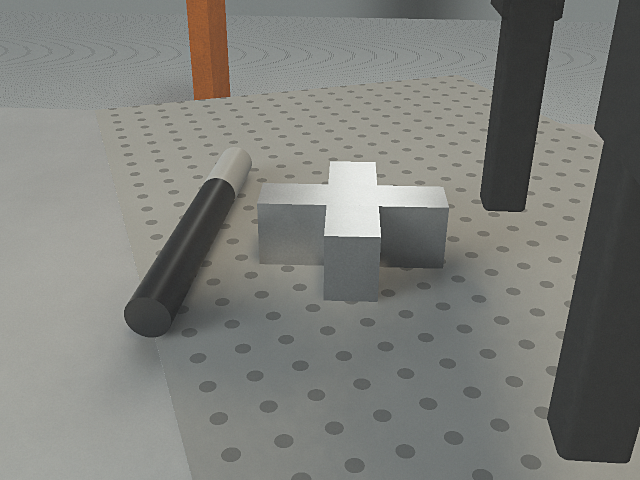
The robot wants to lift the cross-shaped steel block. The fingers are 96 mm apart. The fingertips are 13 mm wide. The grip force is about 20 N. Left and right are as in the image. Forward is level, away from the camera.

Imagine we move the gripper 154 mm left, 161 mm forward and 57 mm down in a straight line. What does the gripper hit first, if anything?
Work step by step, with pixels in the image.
Path of the gripper's tip: (532, 291) to (124, 215)
Height above the table: 41 mm to -16 mm
After 60 mm, a finger hits the cross-shaped steel block at (385, 198).
Answer: The cross-shaped steel block
